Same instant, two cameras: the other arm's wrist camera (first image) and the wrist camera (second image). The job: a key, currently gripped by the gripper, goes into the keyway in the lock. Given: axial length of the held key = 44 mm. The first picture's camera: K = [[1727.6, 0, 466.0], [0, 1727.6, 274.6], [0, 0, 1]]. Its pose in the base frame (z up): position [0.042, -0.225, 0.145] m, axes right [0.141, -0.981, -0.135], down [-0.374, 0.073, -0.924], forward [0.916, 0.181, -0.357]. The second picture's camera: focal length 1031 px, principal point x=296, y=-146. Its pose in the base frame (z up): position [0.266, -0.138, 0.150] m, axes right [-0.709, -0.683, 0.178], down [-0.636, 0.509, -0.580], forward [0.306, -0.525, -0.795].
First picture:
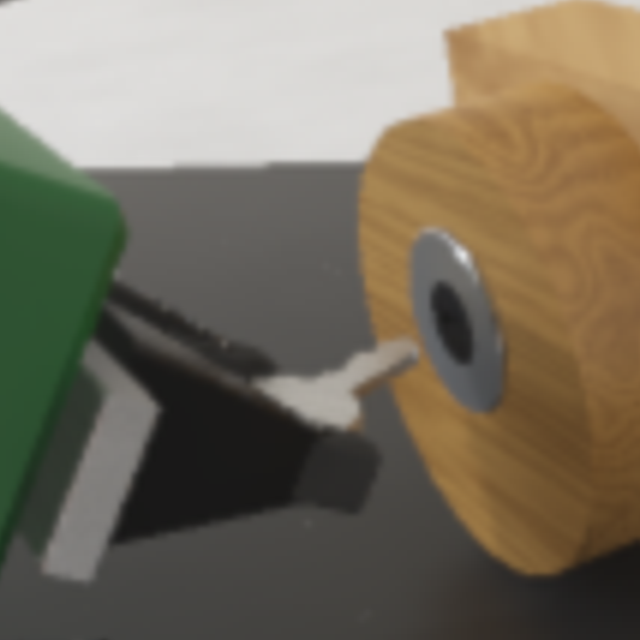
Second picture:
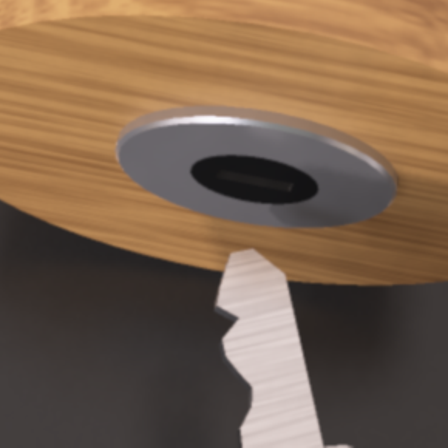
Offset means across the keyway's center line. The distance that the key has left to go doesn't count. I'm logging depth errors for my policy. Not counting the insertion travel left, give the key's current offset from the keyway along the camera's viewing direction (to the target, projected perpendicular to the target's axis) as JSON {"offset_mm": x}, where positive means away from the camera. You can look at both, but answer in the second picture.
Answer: {"offset_mm": 1}
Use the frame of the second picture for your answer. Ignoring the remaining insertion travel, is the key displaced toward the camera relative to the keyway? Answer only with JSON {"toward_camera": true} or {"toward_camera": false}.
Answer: {"toward_camera": false}
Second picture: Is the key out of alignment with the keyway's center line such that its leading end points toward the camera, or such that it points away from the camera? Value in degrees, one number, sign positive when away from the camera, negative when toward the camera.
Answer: -2
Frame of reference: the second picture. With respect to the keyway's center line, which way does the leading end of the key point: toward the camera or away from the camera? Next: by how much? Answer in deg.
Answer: Toward, 2 degrees
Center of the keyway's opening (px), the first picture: x=452, y=323
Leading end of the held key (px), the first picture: x=411, y=345
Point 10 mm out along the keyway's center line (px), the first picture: x=393, y=342
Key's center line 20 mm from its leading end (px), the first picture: x=318, y=398
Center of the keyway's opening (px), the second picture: x=254, y=180
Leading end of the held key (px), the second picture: x=240, y=254
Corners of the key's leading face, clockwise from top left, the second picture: x=231, y=253, x=252, y=248, x=249, y=255, x=227, y=259
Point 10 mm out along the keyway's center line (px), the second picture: x=238, y=279
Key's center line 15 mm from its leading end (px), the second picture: x=273, y=417
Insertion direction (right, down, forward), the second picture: [0.13, -0.79, 0.60]
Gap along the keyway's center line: 0.007 m
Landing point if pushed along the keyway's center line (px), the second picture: x=251, y=184
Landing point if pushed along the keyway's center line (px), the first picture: x=453, y=331
